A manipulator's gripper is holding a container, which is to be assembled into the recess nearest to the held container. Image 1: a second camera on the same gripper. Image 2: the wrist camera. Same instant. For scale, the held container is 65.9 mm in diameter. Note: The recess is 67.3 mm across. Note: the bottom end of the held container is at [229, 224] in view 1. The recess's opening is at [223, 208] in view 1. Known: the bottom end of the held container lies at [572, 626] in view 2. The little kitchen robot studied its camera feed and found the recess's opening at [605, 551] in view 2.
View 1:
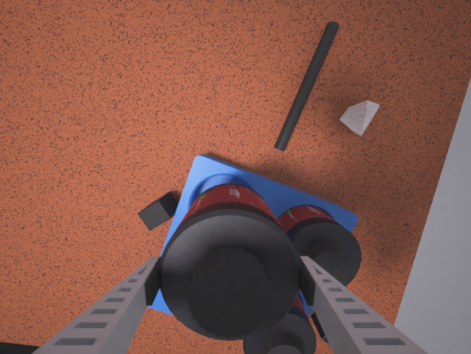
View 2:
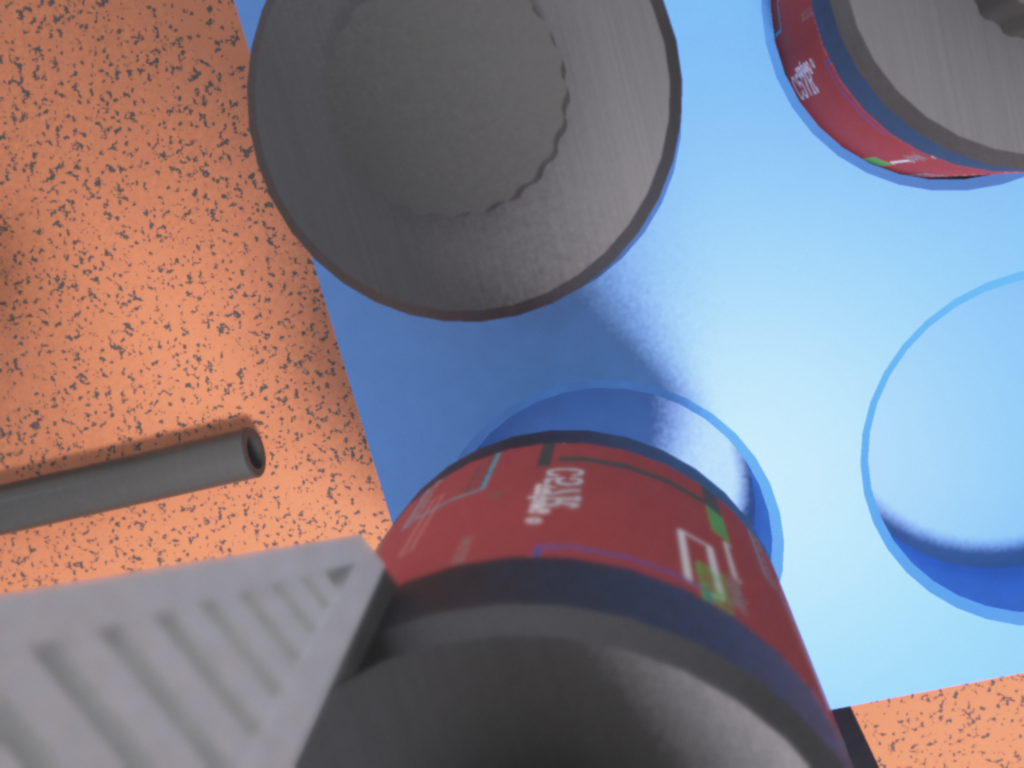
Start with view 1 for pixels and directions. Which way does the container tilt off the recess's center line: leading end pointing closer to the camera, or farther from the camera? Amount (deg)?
0.9° farther

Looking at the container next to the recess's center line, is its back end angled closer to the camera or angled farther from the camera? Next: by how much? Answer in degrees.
0.9° closer

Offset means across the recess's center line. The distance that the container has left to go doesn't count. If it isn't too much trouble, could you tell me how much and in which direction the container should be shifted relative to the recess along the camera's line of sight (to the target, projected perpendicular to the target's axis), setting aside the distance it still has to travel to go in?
2 mm away from the camera

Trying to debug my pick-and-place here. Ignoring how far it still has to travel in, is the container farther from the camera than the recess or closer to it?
Closer
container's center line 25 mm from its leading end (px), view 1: [229, 238]
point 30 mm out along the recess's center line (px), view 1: [222, 220]
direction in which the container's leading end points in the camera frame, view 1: [0.00, -0.14, 0.99]
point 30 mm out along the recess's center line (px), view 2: [604, 613]
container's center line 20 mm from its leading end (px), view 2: [565, 689]
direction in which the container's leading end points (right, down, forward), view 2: [0.10, -0.20, 0.97]
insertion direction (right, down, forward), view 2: [0.09, -0.19, 0.98]
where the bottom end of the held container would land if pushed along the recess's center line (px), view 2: [580, 533]
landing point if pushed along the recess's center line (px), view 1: [229, 206]

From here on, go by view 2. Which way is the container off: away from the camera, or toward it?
toward

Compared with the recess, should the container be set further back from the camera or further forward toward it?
Further back
